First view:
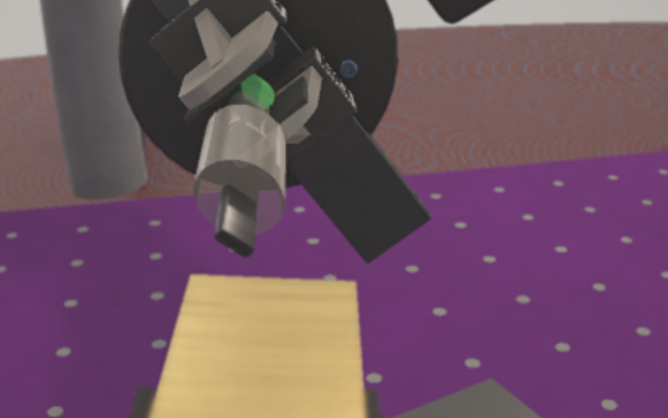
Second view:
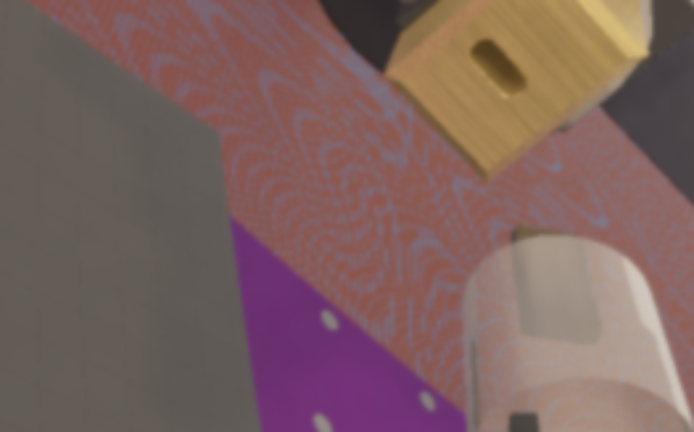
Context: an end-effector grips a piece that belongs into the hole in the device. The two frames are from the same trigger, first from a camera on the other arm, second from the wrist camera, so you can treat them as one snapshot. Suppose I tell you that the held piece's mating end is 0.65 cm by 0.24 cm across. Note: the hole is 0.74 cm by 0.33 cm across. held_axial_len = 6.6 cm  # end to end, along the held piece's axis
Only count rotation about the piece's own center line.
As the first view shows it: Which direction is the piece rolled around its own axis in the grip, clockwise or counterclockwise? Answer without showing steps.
Counterclockwise
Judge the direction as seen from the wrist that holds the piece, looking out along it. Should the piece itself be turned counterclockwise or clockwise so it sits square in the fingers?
Counterclockwise
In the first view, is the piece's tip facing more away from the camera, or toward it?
Toward
